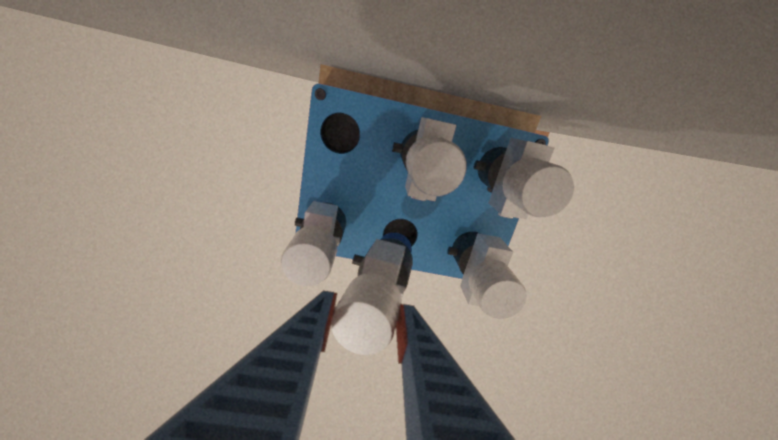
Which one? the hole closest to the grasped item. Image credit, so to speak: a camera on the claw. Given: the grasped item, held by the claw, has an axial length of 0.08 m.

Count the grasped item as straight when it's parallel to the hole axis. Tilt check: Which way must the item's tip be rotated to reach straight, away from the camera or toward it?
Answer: The tip must be rotated 4° toward the camera.
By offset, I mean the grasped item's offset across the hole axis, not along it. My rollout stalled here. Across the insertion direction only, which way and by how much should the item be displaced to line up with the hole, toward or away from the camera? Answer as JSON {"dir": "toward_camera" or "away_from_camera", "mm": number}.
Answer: {"dir": "away_from_camera", "mm": 1.6}
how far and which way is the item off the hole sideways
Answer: 4.6 mm left
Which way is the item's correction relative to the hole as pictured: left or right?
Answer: Right
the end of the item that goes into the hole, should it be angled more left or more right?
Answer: left
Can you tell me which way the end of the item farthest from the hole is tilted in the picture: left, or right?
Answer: Left
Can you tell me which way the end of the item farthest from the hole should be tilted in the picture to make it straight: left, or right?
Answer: Right
